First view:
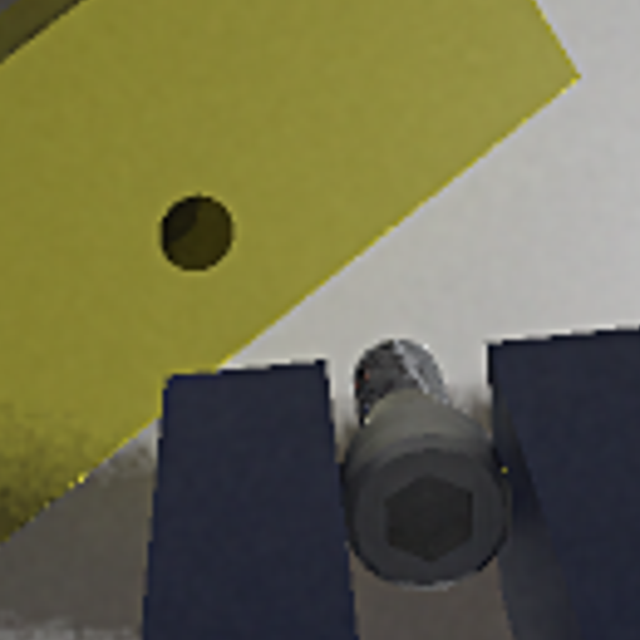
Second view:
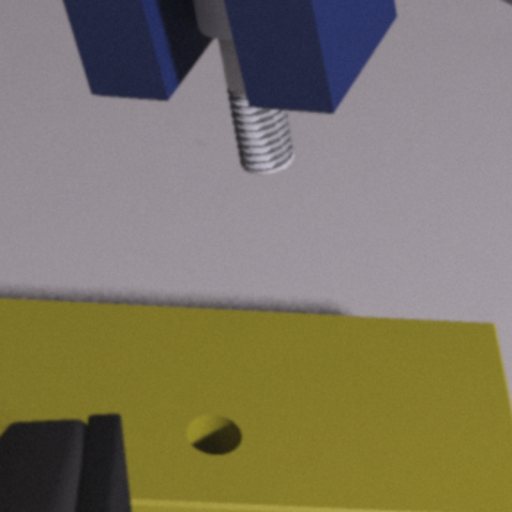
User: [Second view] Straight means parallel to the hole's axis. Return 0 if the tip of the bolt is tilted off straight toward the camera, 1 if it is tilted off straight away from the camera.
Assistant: 0
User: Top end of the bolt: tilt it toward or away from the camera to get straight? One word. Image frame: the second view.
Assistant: toward
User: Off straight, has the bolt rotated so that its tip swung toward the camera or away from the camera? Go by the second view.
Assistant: Toward the camera
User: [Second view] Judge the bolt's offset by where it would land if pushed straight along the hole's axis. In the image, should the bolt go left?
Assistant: Yes
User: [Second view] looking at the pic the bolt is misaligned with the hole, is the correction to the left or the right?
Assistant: to the left
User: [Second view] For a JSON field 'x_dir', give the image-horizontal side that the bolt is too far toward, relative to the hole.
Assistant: right
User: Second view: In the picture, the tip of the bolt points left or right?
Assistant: right
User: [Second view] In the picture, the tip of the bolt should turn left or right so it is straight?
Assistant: left
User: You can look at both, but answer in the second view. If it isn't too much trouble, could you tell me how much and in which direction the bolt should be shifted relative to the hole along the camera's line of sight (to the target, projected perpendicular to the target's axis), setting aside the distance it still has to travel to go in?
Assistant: 1.4 mm away from the camera
